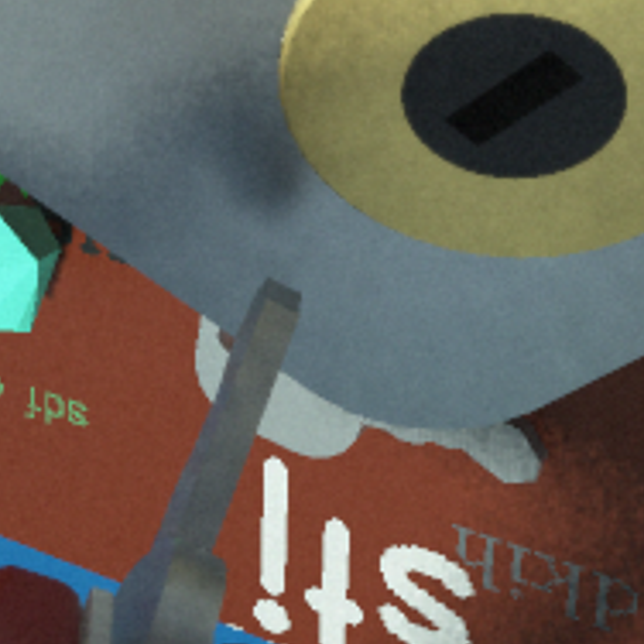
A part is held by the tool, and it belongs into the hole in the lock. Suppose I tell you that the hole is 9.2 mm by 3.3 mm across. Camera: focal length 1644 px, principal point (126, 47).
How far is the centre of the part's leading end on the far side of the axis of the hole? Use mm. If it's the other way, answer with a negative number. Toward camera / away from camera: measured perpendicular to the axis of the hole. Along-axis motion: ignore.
17.1

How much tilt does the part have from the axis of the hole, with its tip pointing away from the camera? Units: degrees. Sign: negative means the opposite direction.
-14

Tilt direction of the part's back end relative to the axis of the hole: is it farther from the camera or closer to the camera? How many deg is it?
14° farther

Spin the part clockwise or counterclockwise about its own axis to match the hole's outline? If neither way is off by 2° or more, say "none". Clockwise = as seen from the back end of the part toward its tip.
Clockwise

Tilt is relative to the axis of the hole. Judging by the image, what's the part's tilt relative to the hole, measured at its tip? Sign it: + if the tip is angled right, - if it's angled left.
12°
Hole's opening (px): (512, 99)
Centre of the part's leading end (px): (279, 291)
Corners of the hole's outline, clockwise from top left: (443, 119), (549, 48), (584, 78), (477, 146)
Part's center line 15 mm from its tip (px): (207, 478)
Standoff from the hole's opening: 3.7 mm
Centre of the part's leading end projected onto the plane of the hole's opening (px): (284, 254)
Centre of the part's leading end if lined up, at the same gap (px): (512, 136)
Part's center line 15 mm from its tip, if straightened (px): (253, 462)
